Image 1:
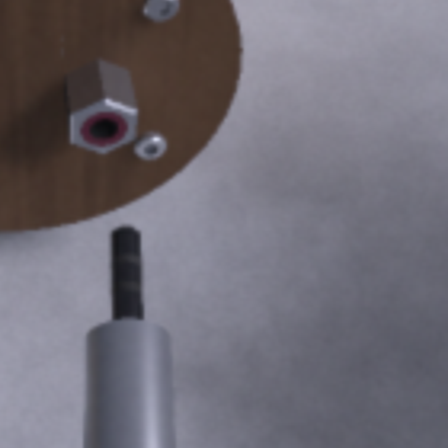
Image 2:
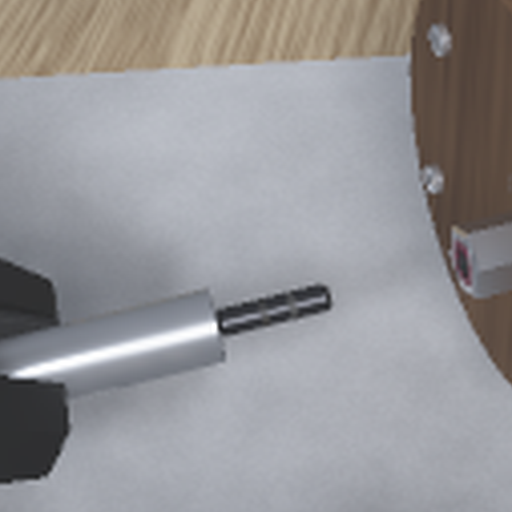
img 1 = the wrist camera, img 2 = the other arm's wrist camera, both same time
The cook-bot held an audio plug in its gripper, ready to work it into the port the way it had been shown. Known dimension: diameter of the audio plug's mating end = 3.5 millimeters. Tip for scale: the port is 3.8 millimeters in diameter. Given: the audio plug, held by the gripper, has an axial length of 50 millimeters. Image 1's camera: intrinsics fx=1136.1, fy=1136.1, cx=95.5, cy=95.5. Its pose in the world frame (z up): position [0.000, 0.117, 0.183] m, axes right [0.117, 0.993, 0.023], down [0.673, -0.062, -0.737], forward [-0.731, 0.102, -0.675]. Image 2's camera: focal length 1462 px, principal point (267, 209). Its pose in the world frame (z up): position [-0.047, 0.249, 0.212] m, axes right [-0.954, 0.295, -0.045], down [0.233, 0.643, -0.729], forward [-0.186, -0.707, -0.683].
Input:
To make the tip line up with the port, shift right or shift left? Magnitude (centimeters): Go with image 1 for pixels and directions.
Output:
Left, 0.04 cm
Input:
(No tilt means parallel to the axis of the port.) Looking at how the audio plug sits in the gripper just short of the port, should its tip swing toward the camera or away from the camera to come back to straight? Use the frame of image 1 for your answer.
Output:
Its tip should swing 6° away from the camera.
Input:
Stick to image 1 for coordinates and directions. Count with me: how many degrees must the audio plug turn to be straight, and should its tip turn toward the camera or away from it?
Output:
6 degrees, away from the camera.
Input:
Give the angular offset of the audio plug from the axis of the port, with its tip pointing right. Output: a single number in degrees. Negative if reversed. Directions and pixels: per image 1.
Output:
7
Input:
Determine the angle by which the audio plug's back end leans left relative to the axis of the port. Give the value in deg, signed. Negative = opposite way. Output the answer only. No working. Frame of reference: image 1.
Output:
7
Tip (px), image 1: (125, 231)
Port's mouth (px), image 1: (104, 129)
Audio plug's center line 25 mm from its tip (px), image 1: (129, 439)
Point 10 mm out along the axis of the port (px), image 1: (114, 187)
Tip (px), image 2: (330, 296)
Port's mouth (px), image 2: (462, 262)
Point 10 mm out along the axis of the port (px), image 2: (386, 282)
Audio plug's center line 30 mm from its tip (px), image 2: (88, 356)
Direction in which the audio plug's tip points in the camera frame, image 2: [0.97, -0.24, 0.02]
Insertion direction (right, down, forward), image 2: [0.95, -0.23, 0.19]
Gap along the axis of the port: 1.74 cm
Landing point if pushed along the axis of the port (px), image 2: (463, 261)
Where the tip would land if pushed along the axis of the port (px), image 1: (106, 126)
